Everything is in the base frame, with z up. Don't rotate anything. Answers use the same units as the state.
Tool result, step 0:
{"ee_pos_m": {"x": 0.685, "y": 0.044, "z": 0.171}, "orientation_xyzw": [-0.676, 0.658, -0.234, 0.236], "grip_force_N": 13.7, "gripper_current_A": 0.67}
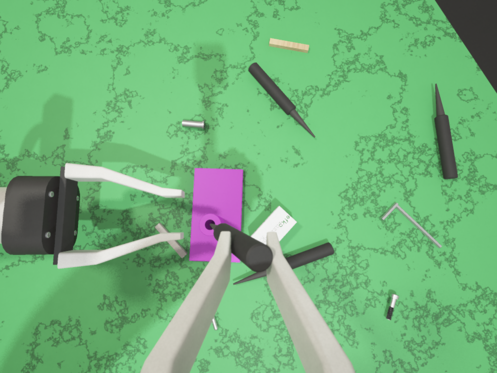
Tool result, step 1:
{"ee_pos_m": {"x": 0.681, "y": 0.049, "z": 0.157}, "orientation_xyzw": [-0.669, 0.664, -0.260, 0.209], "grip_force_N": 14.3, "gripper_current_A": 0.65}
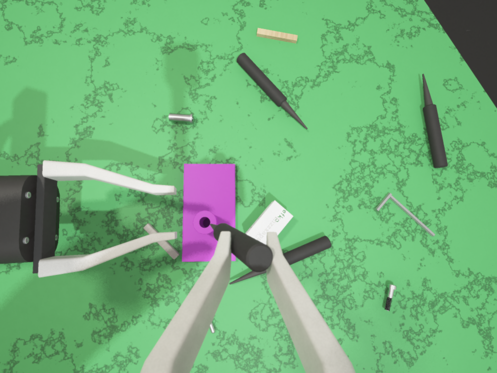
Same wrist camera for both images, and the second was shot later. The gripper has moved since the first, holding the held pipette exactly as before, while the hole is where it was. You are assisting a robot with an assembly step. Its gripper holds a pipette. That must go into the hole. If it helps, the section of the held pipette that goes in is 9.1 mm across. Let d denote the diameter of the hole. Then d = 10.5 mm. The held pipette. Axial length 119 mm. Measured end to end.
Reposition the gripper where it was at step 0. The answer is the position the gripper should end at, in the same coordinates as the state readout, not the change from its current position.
{"x": 0.685, "y": 0.044, "z": 0.171}

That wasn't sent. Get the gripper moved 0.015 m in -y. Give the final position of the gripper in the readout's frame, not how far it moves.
{"x": 0.681, "y": 0.034, "z": 0.157}

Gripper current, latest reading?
0.65 A
